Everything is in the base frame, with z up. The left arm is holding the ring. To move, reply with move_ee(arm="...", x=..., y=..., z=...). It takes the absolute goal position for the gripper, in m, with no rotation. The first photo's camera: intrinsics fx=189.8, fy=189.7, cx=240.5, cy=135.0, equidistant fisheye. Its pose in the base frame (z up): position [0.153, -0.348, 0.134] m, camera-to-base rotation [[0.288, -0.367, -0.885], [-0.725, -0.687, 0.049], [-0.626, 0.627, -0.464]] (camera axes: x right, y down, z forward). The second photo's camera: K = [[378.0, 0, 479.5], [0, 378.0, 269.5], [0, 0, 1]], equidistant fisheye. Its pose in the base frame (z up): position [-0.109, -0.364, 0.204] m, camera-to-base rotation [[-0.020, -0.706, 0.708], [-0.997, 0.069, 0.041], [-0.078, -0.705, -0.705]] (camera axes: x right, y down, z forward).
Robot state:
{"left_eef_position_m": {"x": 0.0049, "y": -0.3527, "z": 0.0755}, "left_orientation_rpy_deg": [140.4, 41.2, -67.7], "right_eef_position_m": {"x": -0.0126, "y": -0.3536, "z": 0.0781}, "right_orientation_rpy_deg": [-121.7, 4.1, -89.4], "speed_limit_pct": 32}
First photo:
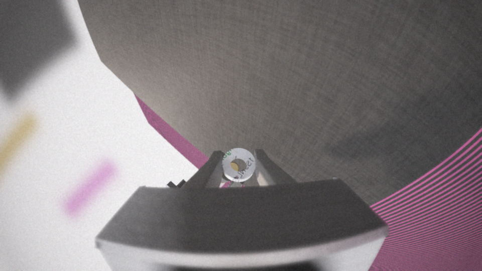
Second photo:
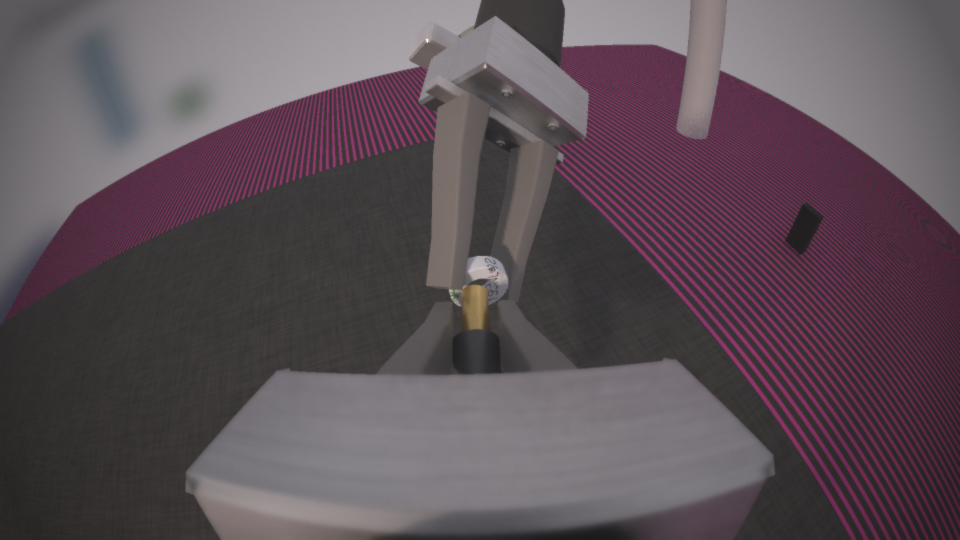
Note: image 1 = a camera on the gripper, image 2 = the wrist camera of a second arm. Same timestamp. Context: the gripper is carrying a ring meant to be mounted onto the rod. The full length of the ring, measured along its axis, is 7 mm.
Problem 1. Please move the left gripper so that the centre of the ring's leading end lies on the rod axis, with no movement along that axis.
move_ee(arm="left", x=0.0044, y=-0.3506, z=0.0793)
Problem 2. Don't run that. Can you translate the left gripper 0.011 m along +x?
move_ee(arm="left", x=0.0159, y=-0.3527, z=0.0755)
